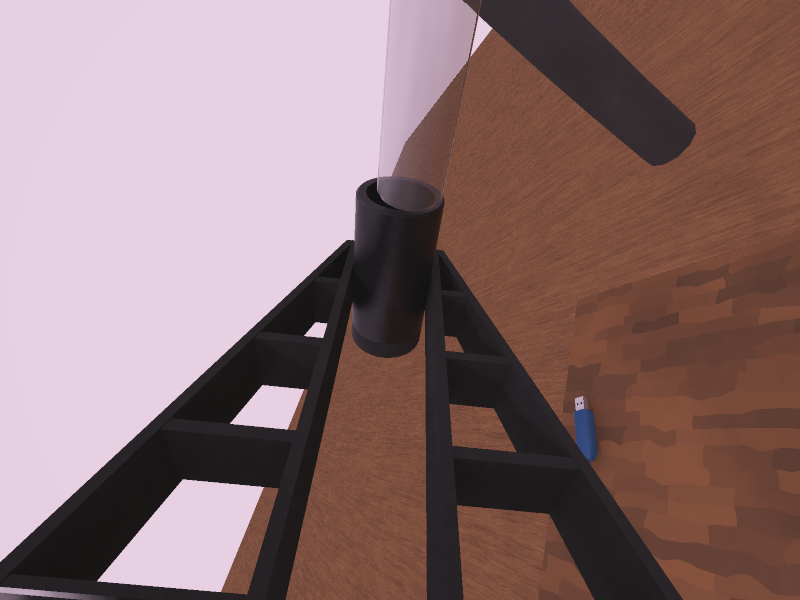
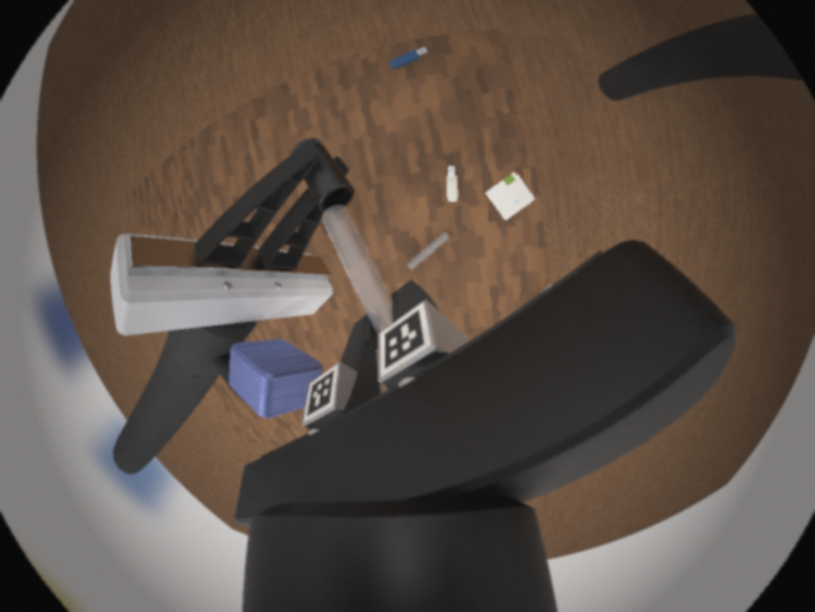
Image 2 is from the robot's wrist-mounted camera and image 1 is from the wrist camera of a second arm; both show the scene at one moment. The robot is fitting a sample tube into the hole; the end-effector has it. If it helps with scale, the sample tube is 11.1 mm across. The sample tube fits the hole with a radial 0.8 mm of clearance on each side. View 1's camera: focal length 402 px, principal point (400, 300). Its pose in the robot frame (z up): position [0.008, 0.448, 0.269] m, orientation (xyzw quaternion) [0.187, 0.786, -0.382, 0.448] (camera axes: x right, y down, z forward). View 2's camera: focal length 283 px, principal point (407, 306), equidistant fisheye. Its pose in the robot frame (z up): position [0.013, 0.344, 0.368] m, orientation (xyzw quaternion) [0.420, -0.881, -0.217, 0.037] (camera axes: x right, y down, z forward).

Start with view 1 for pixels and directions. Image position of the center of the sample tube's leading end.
(409, 194)
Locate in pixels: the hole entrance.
(400, 193)
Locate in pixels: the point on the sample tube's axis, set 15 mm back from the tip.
(421, 101)
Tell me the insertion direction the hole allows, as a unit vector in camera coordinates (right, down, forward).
[-0.10, 0.76, 0.64]
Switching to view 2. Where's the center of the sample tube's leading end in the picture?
(333, 212)
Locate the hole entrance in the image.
(337, 199)
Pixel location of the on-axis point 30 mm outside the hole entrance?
(372, 255)
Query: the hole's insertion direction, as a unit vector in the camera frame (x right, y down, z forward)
[-0.53, -0.83, 0.18]
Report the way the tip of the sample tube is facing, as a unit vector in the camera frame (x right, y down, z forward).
[-0.46, -0.88, 0.14]
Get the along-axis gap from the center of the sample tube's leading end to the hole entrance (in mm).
2.4
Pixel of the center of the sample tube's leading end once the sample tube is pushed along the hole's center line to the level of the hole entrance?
(331, 208)
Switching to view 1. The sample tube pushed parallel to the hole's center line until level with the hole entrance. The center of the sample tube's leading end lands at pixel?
(407, 208)
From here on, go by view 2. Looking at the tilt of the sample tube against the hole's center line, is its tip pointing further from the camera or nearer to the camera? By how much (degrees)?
2° nearer
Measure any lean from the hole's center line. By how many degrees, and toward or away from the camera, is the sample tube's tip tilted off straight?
2 degrees, toward the camera.
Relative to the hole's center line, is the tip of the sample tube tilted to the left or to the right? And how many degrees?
4° right
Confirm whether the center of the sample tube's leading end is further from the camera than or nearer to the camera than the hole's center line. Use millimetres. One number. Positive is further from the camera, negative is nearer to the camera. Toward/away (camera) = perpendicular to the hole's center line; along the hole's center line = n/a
+3.4
